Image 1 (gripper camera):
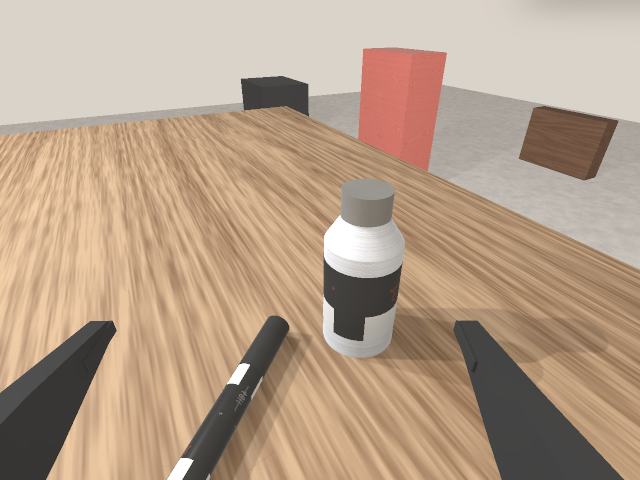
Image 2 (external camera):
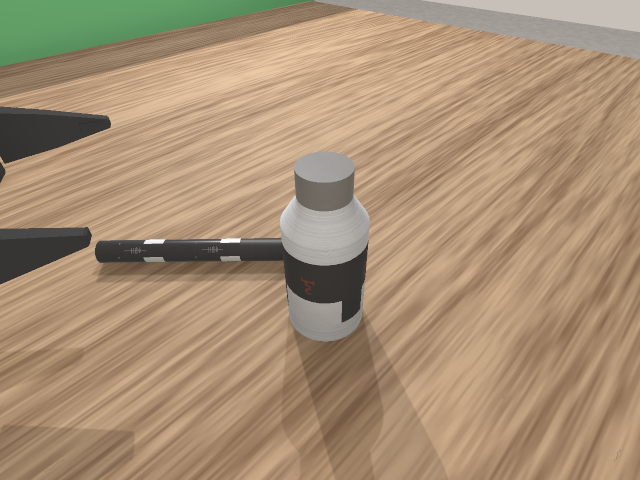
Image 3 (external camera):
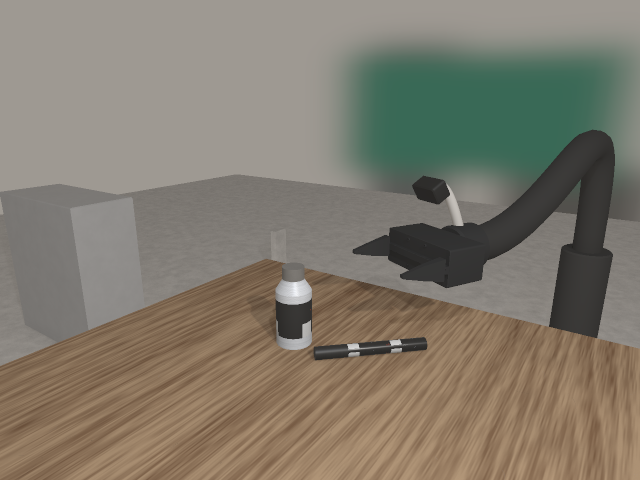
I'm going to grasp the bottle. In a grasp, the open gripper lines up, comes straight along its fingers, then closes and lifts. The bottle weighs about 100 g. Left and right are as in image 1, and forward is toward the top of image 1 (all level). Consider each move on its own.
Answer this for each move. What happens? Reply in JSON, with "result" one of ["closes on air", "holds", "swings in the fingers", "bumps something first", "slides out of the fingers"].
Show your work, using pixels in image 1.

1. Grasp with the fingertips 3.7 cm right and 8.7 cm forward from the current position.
Open fingertips: (272, 200) and (472, 200)
Their height above the table: 10.2 cm
Way in: clear.
The fingers overlap it by 0.2 cm from their tips.
They meet a corner or a slope.
That's too steep for friction to hold.
Answer: {"result": "slides out of the fingers"}

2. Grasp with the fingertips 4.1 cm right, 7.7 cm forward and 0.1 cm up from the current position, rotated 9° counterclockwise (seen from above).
Open fingertips: (278, 215) and (481, 200)
Their height above the table: 10.3 cm
Way in: clear.
Between the pads: nothing. They close 0.8 cm short of it.
Answer: {"result": "closes on air"}
